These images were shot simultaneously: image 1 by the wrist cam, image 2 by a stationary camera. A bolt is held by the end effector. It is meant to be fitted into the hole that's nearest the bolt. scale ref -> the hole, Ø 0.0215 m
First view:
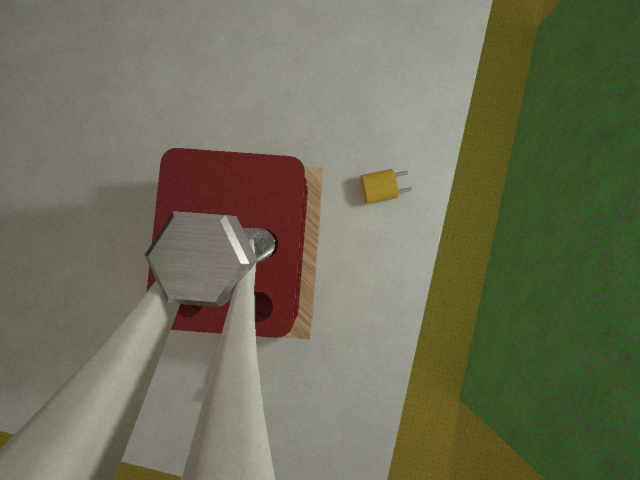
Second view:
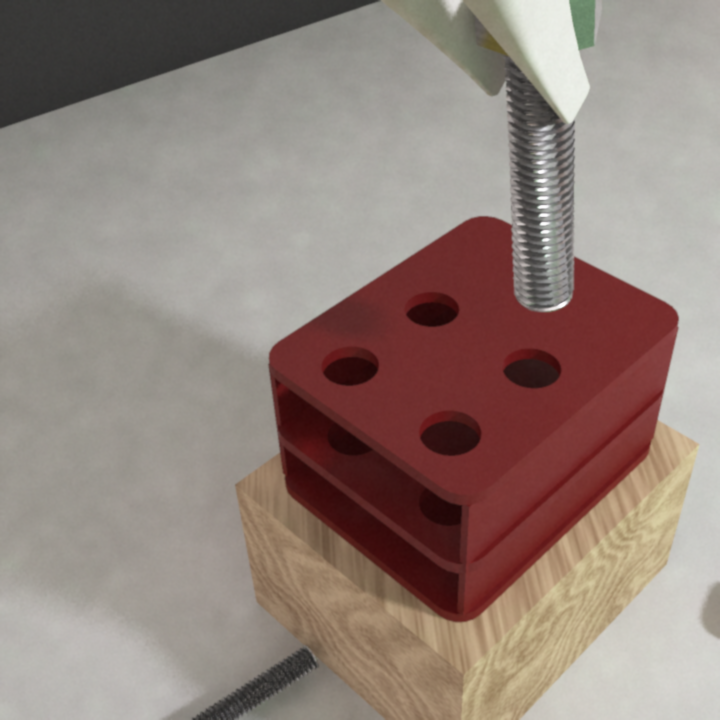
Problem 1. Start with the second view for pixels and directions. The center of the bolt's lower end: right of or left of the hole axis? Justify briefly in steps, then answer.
Leading end at (543, 293), hole at (531, 368)
Gap along the axis ≈ 38.2 mm
Pushed straight in, it lands at (535, 375)
Its miss has a component of 4.2 px right
Scale that way ≈ 2.77 px/mm
Offset = 4.2 / 2.77 = 1.5 mm
=> right
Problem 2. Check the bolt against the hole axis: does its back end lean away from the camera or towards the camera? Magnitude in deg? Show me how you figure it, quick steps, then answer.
If it were straight, the bolt would be seen about 51° from end-on
It's seen about 47° from end-on
Its back end leans 51 - 47 = 4° towards the camera, so its leading end points away from the camera
=> towards, 4°
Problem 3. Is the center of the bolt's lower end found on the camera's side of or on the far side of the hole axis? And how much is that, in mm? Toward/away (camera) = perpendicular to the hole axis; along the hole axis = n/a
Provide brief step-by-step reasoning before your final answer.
Leading end at (543, 293), hole at (531, 368)
Gap along the axis ≈ 38.2 mm
Pushed straight in, it lands at (535, 375)
Its miss has a component of 7.2 px towards the camera
Scale that way ≈ 1.86 px/mm
Offset = 7.2 / 1.86 = 3.9 mm
=> camera's side, 3.9 mm
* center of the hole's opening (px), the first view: (263, 243)
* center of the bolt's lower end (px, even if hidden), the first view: (259, 244)
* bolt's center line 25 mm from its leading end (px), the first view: (251, 246)
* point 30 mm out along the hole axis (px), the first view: (256, 240)
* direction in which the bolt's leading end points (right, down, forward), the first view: [0.04, -0.04, 1.00]
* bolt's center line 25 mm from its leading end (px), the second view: (542, 236)
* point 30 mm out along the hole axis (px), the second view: (538, 304)
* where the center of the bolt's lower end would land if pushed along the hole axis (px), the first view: (267, 247)
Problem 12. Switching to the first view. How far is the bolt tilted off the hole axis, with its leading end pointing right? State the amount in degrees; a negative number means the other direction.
2
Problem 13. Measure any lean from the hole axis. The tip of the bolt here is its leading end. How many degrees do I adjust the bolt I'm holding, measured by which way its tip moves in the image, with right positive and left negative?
-2°
